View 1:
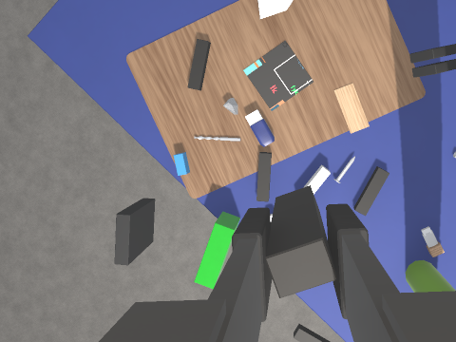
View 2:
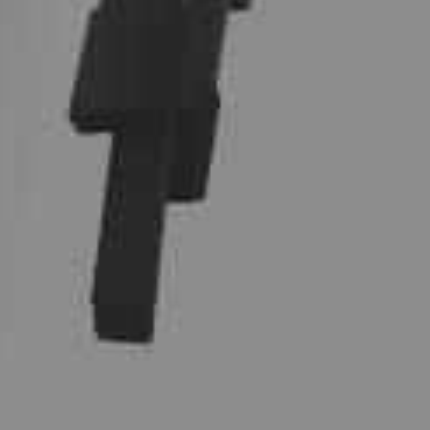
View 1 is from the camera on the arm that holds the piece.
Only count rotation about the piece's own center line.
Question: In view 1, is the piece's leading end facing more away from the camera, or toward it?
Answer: away
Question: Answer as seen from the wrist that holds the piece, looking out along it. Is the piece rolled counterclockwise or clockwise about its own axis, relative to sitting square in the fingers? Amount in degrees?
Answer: 16° counterclockwise
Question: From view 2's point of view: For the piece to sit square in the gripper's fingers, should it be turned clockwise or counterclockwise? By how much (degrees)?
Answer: 16° counterclockwise
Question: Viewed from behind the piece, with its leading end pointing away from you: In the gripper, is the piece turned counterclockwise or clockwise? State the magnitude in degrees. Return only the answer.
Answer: 16° counterclockwise
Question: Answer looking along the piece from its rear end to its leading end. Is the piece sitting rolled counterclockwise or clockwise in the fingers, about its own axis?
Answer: counterclockwise
